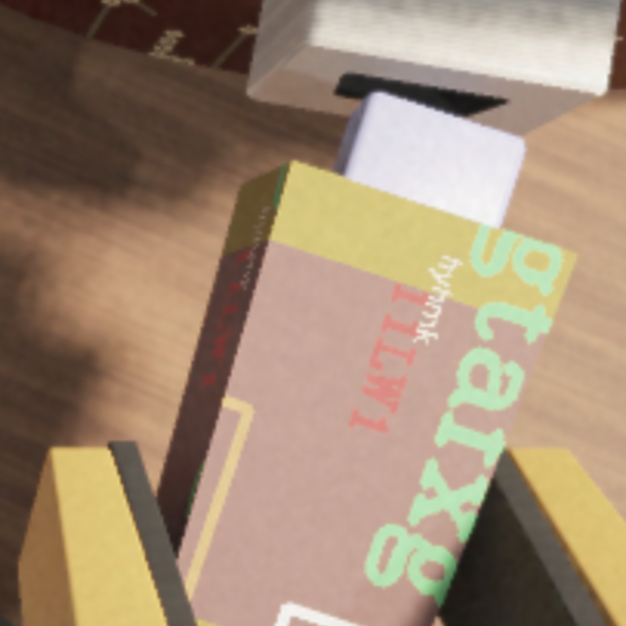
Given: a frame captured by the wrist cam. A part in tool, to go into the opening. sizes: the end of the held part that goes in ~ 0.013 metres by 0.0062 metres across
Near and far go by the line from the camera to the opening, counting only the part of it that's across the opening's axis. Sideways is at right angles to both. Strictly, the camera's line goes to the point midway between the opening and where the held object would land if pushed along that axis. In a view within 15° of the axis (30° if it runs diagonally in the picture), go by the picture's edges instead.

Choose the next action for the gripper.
Swing the part's tail end 7° to the right, pivoting on its tip. Roll it 4° anticlockwise, as seen from its tail end. Move the part 1.7 mm to the left and 3.9 mm further from the camera. Then guide it straight in.
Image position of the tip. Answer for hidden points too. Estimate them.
(432, 123)
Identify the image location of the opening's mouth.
(413, 96)
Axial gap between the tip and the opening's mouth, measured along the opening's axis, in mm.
3.4 mm
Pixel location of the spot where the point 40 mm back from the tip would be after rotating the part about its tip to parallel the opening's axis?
(345, 613)
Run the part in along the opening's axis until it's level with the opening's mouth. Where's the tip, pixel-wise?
(439, 82)
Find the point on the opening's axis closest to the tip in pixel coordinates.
(406, 135)
